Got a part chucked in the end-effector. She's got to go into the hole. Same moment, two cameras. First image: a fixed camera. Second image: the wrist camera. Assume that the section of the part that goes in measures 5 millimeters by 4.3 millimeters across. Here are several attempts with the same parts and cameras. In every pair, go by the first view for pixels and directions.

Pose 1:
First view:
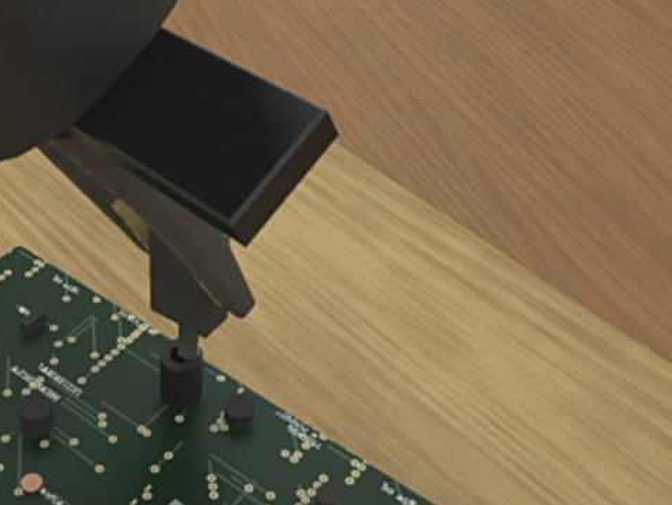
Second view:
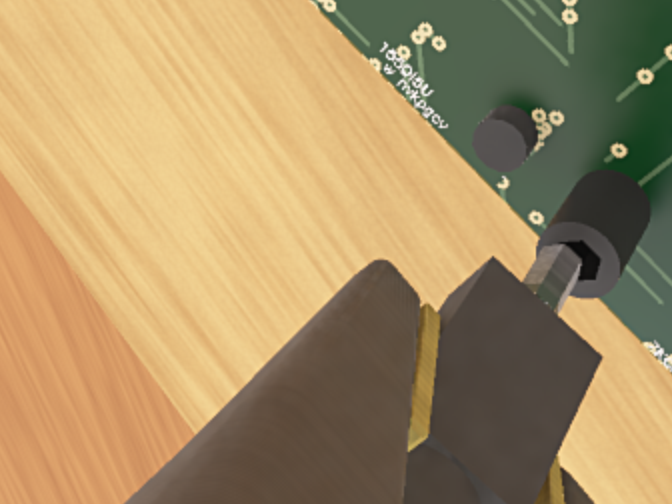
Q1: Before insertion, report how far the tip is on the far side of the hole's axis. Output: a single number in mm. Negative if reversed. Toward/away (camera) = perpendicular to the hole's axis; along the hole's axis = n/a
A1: 0.4
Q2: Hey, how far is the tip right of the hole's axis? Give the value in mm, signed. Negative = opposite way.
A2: 1.7
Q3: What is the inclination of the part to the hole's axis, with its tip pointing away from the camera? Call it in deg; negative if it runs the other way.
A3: -3
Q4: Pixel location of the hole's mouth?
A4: (181, 354)
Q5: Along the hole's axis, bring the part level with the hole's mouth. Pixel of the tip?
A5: (189, 353)

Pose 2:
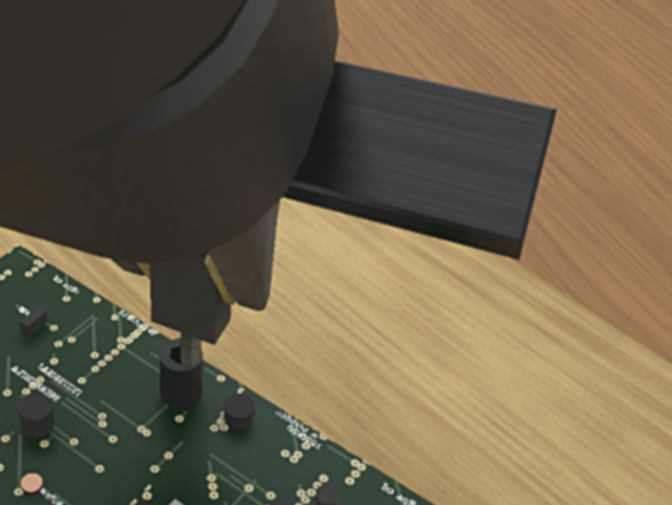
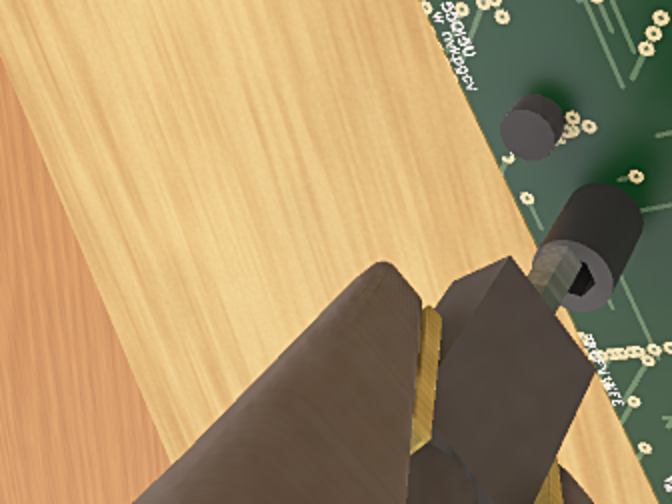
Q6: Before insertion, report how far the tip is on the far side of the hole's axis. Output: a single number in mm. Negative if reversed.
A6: -3.2
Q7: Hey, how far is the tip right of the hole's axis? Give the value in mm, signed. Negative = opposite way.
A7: 2.0
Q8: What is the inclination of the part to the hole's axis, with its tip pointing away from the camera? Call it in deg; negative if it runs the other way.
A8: 0
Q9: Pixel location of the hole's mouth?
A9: (181, 354)
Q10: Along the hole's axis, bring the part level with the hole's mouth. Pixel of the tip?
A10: (190, 365)

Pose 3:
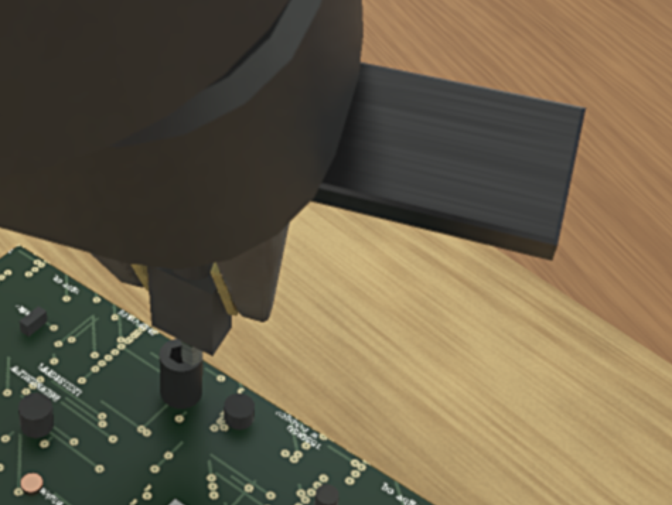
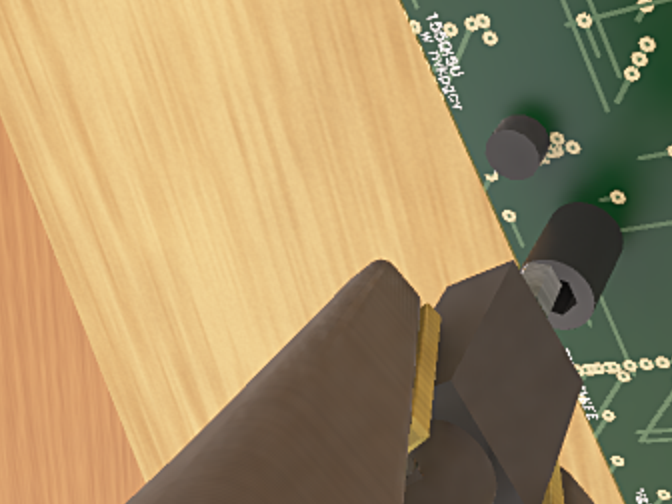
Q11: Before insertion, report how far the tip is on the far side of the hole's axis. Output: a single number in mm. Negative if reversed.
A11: -3.1
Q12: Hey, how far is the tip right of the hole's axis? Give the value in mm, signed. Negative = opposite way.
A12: 2.4
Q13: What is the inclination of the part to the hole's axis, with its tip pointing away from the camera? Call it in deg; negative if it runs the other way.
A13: 10
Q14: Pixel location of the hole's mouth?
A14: (181, 354)
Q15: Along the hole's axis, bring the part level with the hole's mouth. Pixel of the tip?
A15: (192, 365)

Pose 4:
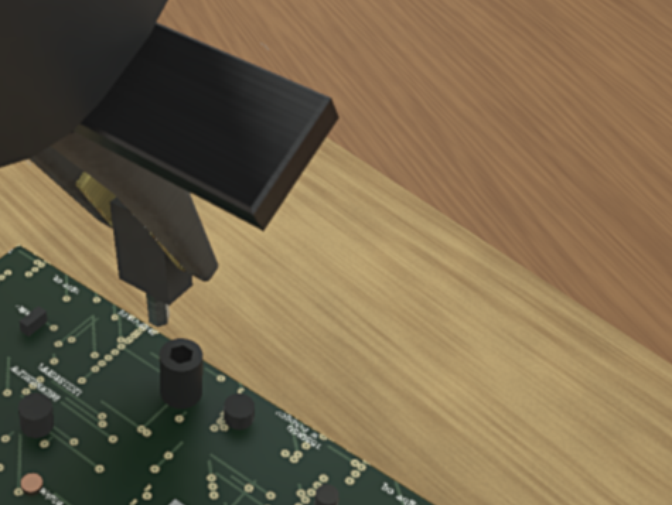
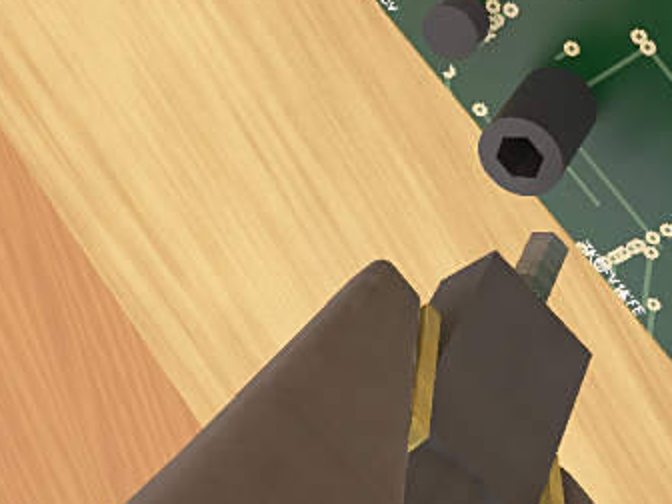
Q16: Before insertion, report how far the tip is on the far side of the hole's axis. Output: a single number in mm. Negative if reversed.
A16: 9.7
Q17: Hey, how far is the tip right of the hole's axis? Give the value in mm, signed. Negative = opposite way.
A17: -4.7
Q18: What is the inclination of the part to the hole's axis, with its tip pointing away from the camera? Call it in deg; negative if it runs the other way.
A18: -3
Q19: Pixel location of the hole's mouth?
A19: (181, 354)
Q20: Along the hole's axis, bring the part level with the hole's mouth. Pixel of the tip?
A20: (159, 321)

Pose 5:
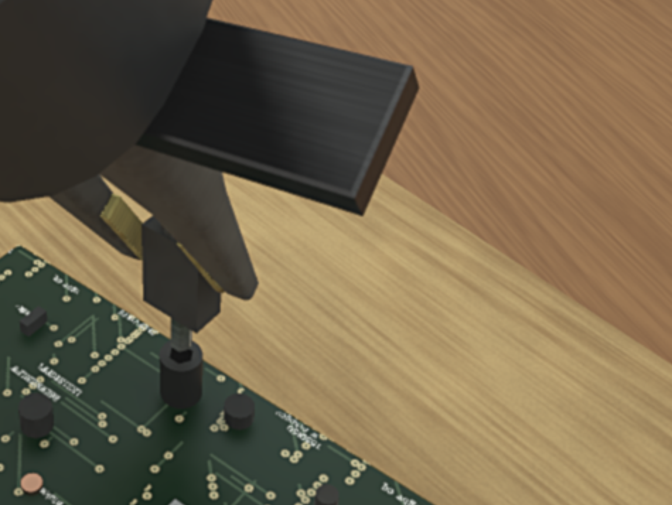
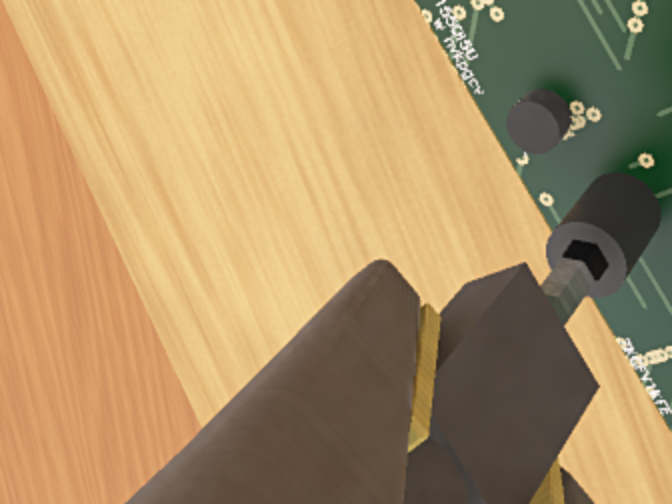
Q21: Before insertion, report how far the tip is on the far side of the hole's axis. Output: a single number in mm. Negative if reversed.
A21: 0.0
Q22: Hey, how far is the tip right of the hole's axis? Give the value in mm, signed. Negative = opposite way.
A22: 0.0
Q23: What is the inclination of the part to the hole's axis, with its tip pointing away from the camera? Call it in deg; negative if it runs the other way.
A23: 0
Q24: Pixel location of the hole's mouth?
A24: (181, 354)
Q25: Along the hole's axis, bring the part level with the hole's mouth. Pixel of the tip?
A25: (181, 354)
